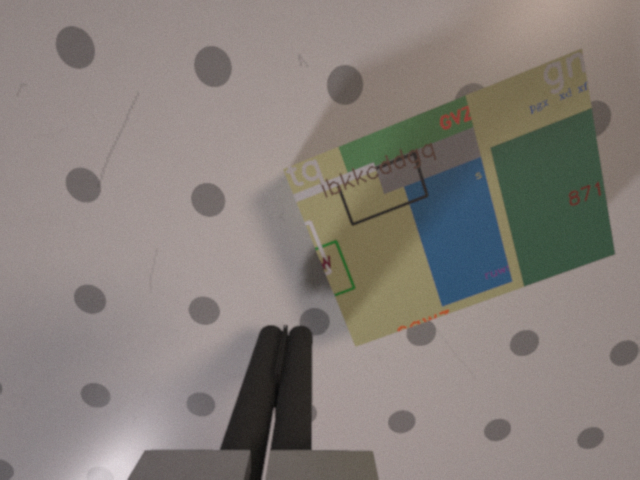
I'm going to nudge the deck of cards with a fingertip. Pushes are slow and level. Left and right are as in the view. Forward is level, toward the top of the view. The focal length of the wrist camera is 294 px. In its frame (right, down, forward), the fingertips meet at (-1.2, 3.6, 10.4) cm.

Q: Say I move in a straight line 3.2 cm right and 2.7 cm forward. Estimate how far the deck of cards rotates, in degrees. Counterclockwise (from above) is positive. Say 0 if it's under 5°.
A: 0

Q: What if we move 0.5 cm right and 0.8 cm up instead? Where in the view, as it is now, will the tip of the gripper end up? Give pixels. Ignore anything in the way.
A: (299, 356)

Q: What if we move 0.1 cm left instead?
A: (284, 343)

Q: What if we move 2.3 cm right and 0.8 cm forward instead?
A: (352, 321)

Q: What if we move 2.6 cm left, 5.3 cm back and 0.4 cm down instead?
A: (226, 455)

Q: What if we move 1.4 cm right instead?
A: (325, 342)
